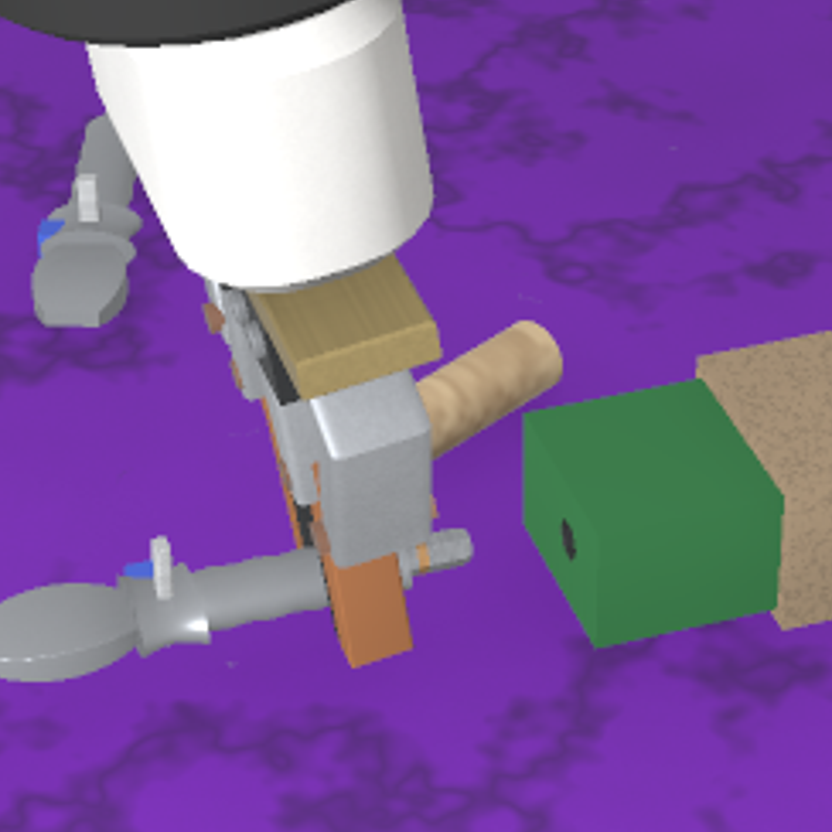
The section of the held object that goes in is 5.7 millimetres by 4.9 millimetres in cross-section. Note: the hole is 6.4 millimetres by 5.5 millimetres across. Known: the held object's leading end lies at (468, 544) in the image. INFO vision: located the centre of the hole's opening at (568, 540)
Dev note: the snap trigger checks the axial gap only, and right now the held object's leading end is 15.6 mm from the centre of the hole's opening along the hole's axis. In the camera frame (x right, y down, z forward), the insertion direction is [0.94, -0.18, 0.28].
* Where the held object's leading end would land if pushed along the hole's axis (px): (568, 523)
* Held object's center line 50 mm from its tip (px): (133, 615)
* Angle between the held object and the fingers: 82 degrees

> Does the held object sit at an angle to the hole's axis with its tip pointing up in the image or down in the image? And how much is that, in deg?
0 degrees

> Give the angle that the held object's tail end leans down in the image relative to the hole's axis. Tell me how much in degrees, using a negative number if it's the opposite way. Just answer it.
0
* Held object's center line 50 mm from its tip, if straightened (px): (133, 615)

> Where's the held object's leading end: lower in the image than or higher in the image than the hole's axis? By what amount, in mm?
Higher, 2 mm

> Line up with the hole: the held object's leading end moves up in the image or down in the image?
Down
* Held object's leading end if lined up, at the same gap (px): (468, 561)

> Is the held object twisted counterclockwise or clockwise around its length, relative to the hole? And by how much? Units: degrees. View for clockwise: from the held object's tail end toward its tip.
Hard to tell from this view: somewhere between 24 degrees clockwise and 17 degrees counterclockwise. I'd look again from closer, or from another side.
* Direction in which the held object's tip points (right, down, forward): [0.94, -0.19, 0.27]
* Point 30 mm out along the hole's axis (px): (374, 581)
